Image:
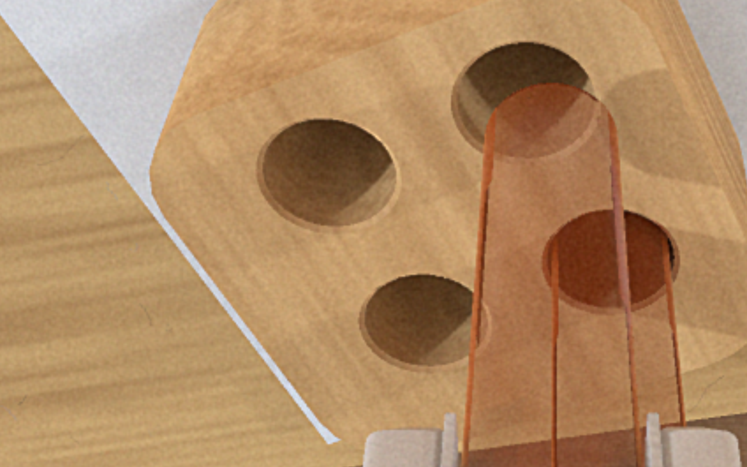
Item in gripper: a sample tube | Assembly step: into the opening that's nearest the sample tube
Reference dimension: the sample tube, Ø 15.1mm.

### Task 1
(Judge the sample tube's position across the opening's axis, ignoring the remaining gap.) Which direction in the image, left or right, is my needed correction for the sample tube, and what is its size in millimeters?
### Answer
Left, 3.0 mm
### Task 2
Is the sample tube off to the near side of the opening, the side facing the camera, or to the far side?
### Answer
near
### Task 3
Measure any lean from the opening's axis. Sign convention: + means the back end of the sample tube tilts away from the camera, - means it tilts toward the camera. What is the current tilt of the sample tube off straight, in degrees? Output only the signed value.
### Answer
-3
